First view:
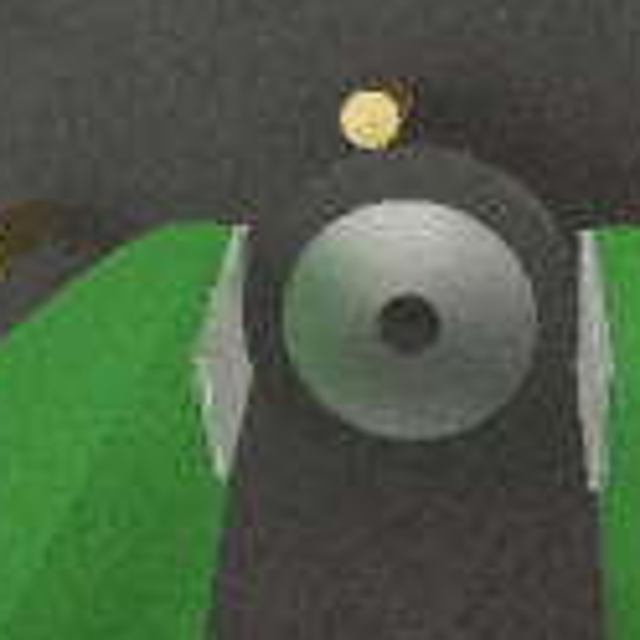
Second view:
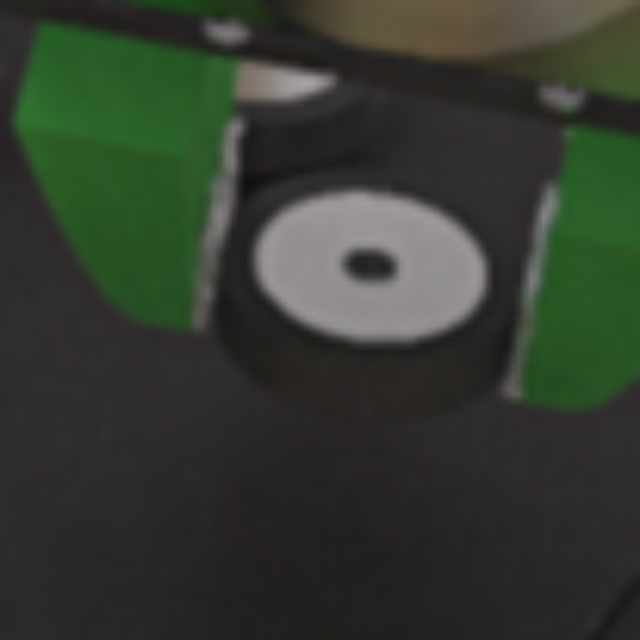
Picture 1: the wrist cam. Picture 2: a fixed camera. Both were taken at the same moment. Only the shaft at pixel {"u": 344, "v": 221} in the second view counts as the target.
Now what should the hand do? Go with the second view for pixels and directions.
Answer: Move the grasped pulley 4 mm to the left and 20 mm away from the viewer. Then slide it straight on.
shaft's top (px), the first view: (370, 119)
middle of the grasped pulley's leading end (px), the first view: (417, 298)
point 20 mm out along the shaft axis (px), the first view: (347, 145)
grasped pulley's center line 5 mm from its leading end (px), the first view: (413, 311)
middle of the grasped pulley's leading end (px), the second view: (363, 327)
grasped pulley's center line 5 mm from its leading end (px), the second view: (367, 294)
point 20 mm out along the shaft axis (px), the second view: (364, 90)
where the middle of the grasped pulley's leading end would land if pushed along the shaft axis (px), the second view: (361, 336)
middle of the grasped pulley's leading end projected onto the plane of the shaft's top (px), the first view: (418, 295)
